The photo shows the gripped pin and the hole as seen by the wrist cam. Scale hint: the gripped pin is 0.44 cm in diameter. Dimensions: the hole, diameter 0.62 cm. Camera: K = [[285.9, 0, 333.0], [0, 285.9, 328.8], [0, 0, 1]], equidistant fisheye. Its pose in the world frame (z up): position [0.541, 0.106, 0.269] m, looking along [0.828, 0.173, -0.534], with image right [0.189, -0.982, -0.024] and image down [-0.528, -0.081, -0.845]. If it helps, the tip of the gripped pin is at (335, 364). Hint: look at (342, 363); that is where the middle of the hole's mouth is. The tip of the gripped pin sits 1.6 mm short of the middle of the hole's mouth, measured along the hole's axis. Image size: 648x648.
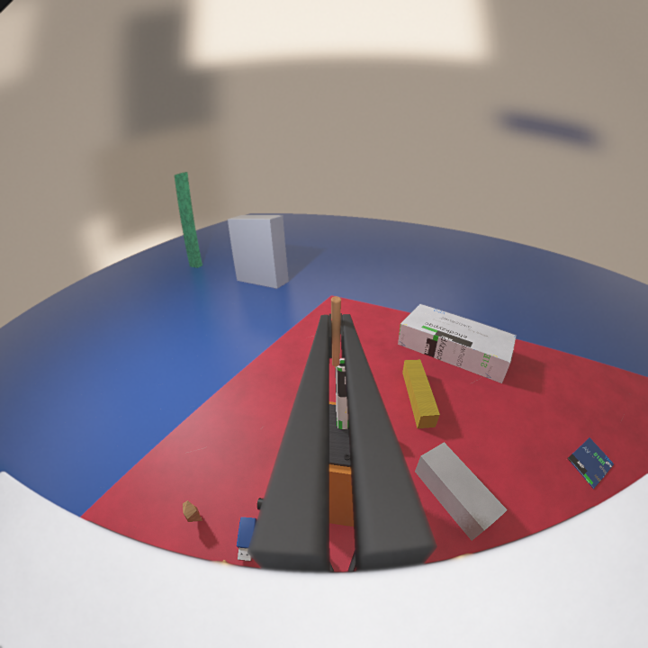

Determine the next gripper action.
Tilt the gripped pin's back end 13.7° farther from the camera, pivoting on its bottom. Shift the gripped pin 0.40 cm right and 0.25 cm farther from the camera. Then guide it straight in.
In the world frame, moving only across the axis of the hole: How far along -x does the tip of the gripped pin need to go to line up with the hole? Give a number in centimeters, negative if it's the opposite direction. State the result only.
-0.32
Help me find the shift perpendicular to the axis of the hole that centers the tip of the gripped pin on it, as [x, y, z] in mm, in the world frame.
[3.2, -3.5, 0.0]
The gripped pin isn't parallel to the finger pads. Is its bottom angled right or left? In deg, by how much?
Left, 1.4°
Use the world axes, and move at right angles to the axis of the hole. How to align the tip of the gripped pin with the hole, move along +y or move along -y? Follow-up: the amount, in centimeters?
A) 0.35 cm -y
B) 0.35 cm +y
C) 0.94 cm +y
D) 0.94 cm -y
A
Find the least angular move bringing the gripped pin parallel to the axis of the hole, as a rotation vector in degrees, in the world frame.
[-4, 13, 0]
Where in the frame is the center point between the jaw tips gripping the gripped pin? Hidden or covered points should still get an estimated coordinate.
(335, 323)
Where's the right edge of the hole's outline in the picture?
(348, 363)
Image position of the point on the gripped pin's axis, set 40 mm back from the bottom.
(336, 311)
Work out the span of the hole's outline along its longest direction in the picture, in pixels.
11 px
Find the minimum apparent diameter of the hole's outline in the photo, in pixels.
7 px
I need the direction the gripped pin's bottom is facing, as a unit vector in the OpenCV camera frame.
[0.00, 0.70, 0.72]
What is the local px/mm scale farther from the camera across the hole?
1.1
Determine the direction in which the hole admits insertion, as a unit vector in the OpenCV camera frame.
[0.02, 0.85, 0.53]
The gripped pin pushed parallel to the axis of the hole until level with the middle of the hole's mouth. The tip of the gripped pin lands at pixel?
(335, 366)
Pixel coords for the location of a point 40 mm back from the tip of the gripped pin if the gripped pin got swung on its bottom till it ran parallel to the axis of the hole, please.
(334, 299)
